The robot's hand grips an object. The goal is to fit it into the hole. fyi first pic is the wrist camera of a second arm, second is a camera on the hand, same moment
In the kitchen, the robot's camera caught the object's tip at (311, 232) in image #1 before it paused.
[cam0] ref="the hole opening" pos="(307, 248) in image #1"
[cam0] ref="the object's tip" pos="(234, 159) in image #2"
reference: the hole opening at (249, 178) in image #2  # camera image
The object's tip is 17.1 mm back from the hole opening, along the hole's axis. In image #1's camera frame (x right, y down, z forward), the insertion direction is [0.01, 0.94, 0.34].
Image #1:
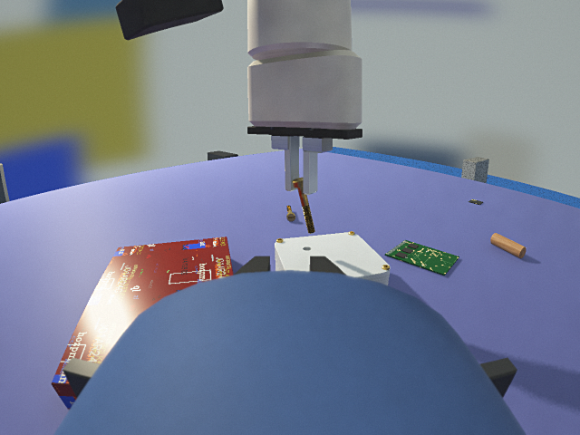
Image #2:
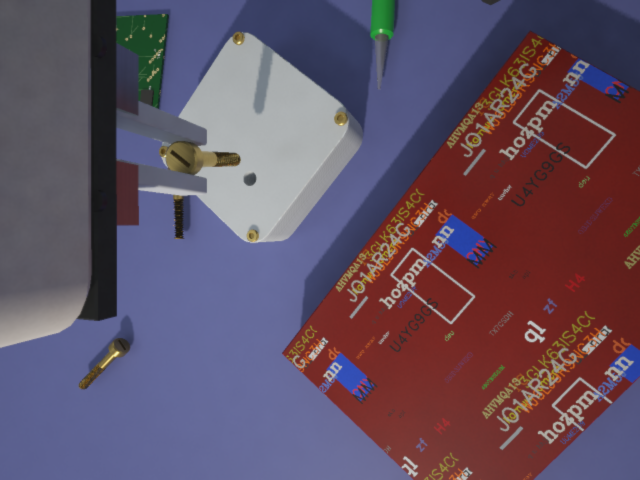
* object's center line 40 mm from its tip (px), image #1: (300, 183)
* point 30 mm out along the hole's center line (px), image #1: (307, 214)
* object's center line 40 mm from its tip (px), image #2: (186, 158)
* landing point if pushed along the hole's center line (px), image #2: (254, 165)
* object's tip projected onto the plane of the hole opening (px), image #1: (311, 251)
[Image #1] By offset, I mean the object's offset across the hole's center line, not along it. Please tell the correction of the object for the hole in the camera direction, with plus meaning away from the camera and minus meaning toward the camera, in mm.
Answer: +5 mm
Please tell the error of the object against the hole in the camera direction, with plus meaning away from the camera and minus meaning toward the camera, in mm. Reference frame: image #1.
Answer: -5 mm
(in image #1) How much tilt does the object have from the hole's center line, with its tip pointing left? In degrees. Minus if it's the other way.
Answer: -13
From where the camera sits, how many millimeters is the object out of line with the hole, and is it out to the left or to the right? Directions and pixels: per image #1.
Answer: 4 mm, to the right
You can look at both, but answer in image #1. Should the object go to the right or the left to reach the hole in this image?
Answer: The left
